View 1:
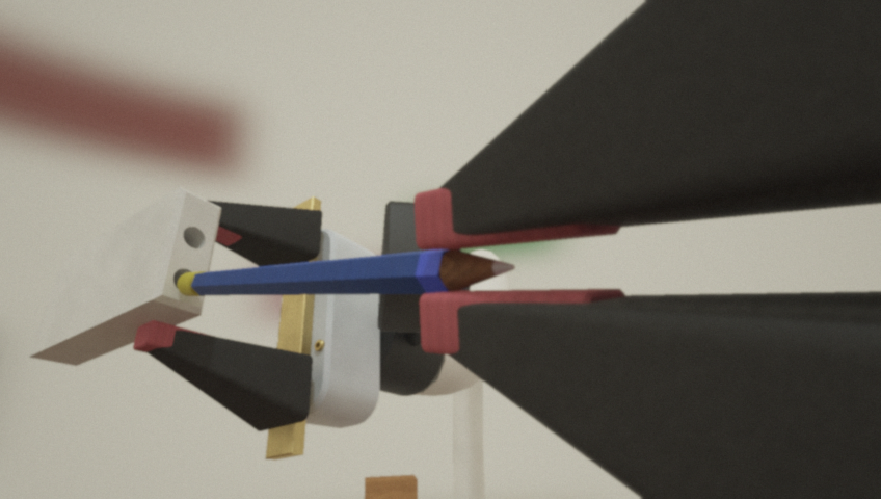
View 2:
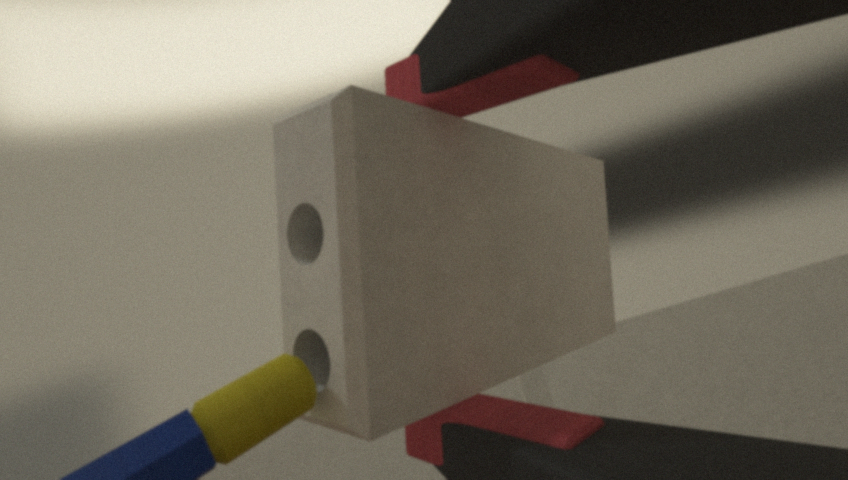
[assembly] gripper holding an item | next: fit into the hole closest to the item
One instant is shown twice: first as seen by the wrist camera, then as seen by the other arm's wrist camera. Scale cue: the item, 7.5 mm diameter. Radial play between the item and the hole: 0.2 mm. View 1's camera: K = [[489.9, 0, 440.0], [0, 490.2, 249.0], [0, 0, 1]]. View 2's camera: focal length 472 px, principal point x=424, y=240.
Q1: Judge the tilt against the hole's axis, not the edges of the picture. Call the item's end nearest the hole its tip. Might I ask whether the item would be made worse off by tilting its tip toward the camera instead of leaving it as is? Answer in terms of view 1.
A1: No

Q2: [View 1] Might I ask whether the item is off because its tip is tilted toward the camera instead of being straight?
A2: No

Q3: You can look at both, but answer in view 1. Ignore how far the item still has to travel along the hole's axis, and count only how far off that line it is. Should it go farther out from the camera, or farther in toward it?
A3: Farther out from the camera, 0.6 mm.

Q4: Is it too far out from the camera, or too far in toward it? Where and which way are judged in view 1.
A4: Too far in toward the camera, 0.6 mm.

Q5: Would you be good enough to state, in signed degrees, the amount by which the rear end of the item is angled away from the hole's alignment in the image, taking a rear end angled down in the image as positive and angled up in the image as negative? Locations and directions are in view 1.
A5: +7°

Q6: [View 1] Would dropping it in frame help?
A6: No
